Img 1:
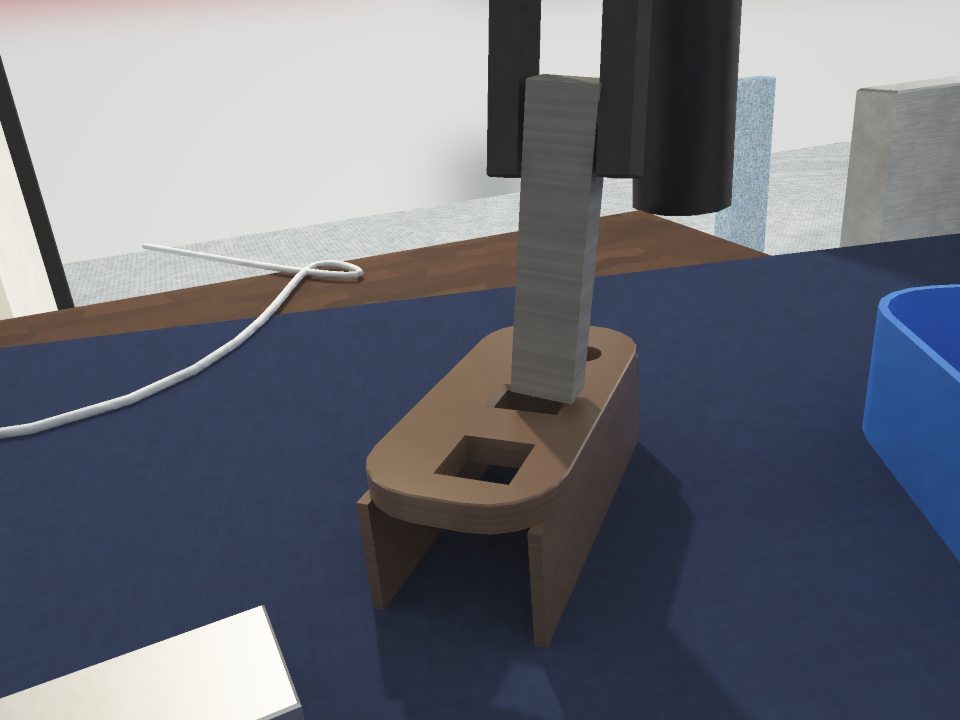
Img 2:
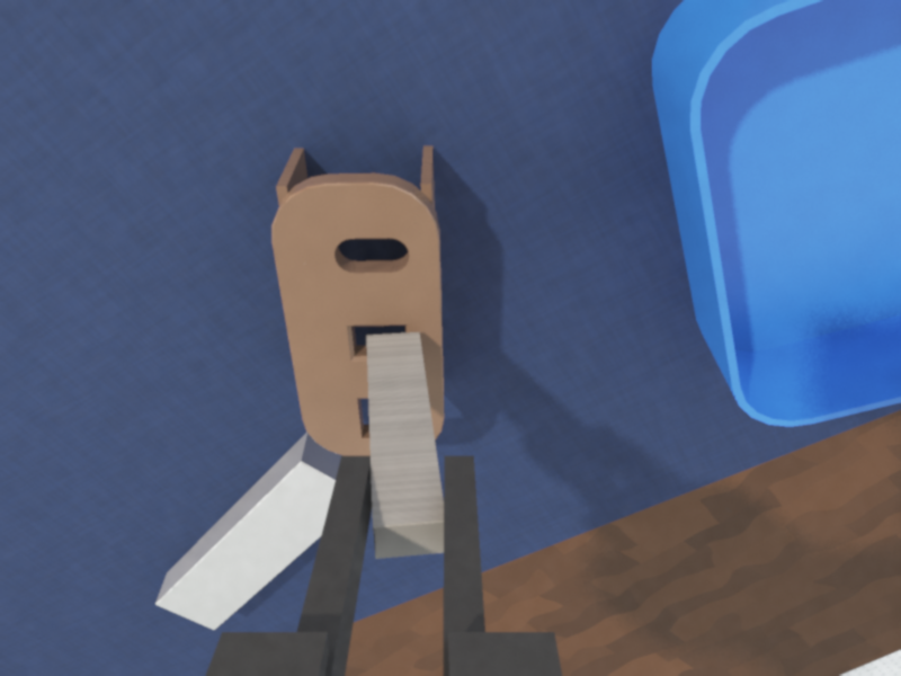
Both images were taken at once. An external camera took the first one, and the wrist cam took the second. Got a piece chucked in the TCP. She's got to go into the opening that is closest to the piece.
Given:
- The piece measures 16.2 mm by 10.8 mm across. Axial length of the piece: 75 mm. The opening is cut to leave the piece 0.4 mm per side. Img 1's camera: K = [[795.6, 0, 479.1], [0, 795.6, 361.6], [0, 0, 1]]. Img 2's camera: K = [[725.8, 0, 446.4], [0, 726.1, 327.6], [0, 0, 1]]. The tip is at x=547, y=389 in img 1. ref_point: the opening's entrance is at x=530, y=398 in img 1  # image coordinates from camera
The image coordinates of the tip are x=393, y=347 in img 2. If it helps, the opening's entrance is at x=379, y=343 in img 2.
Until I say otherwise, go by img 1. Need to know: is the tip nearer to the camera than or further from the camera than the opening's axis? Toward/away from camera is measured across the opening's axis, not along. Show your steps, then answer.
Img 1: tip at x=547, y=389, opening at x=530, y=398
Img 2: tip at x=393, y=347, opening at x=379, y=343
Let g be the gap along the axis, d the offset away from img 1's camera, and s the offset to the right in img 1
s ≈ 4.5 mm
In img 1 it looks 2.1 mm out along the axis: 0.9 g + 0.44 d - 0.01 s = 2.1
In img 2 it looks 0.7 mm out along the axis: 0.59 g - 0.71 d - 0.4 s = 0.7
Solving: g = 2.9 mm, d = -1.1 mm
Final answer: nearer
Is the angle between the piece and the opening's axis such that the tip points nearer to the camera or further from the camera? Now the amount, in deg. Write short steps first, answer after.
Tip at x=547, y=389
50 mm back along its center line: x=561, y=195
If it were straight, that would be at x=538, y=194
The difference has a component of 1.3 px nearer to the camera
At about 0.93 px/mm, that's 1.3 / 0.93 = 1.4 mm
Its back end leans asin(1.4 / 50) = 2° that way, so its tip points further from the camera
Final answer: 2 degrees further
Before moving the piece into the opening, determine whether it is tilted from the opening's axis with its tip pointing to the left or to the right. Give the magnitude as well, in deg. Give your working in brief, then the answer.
Tip at x=547, y=389
50 mm back along its center line: x=561, y=195
If it were straight, that would be at x=538, y=194
The difference has a component of 22.8 px to the right
At about 4.37 px/mm, that's 22.8 / 4.37 = 5.2 mm
Its back end leans asin(5.2 / 50) = 6° that way, so its tip points to the left
Final answer: 6 degrees left
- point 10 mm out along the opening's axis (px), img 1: x=528, y=363
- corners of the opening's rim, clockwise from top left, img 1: x=507, y=386, x=568, y=392, x=554, y=412, x=491, y=405
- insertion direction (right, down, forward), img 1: [0.08, 0.91, 0.40]
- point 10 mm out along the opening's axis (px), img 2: x=376, y=362
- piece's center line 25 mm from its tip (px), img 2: x=398, y=398
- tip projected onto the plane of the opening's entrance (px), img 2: x=394, y=342
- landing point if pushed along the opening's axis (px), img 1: x=547, y=399
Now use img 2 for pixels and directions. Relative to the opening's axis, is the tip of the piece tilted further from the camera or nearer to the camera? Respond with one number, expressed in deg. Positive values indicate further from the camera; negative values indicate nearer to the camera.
1
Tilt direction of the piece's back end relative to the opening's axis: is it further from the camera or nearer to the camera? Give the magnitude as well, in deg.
1 degree nearer
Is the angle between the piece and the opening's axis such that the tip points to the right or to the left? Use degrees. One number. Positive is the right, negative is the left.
-6
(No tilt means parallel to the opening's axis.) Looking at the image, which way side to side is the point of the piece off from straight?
Left
